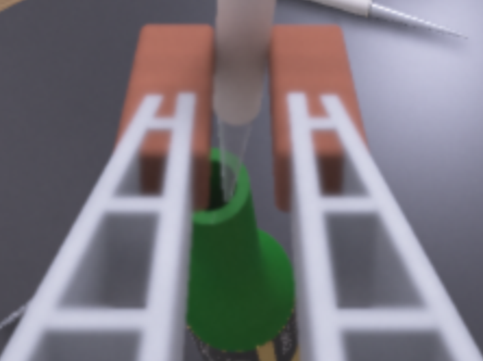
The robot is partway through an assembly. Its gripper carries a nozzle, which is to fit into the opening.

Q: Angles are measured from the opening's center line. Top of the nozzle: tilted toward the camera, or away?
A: Toward
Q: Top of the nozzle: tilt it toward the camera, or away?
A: Away
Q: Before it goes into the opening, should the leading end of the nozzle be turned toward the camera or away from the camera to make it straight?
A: toward
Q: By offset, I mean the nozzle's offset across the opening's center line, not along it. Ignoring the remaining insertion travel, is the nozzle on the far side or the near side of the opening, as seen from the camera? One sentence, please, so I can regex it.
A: It is on the near side.
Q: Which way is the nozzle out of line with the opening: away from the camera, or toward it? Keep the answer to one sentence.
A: It is out of line toward the camera.
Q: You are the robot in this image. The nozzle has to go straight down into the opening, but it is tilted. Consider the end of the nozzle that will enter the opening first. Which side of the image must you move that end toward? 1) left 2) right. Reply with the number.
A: 2
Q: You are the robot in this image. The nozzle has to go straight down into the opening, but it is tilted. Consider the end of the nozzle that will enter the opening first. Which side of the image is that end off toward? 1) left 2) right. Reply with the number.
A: 1
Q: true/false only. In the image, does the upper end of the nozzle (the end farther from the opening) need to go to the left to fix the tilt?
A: true
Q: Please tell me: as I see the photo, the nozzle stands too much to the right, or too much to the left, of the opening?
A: Too much to the right
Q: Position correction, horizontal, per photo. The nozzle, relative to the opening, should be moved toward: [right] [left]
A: Left
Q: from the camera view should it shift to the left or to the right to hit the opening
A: to the left
